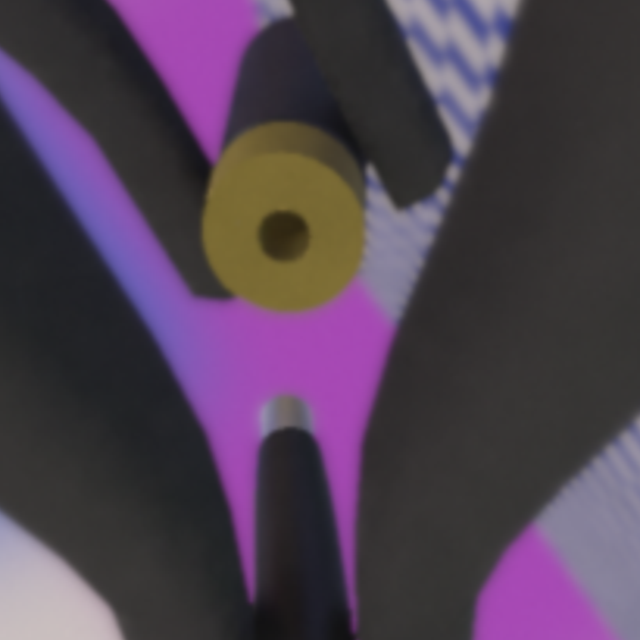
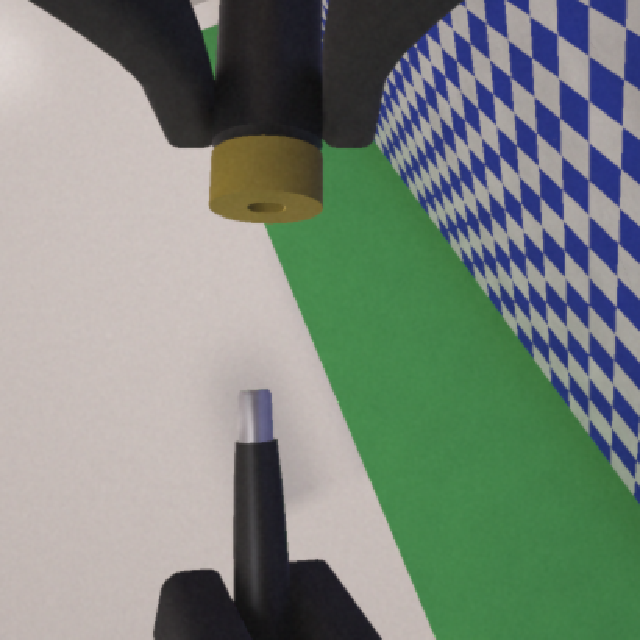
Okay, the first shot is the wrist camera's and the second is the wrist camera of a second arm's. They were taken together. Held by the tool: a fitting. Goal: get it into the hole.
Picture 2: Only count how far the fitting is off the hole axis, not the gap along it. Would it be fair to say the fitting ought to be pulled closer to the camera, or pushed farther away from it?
pulled

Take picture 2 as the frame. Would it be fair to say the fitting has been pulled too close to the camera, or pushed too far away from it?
pushed

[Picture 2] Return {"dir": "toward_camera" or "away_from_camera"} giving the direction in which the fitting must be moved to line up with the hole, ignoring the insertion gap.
{"dir": "toward_camera"}

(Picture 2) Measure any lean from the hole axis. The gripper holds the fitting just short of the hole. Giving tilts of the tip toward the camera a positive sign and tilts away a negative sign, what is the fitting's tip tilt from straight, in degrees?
+5°

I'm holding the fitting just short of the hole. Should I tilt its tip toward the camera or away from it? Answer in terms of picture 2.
Away from the camera.

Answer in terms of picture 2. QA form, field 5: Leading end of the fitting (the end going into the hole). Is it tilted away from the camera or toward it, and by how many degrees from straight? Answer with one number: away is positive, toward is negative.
-5°

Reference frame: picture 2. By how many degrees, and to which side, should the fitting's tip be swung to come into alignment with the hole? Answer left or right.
4 degrees, right

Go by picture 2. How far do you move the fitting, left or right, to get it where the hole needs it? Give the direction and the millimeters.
0.8 mm right

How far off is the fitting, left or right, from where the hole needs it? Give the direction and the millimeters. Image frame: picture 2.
0.8 mm left
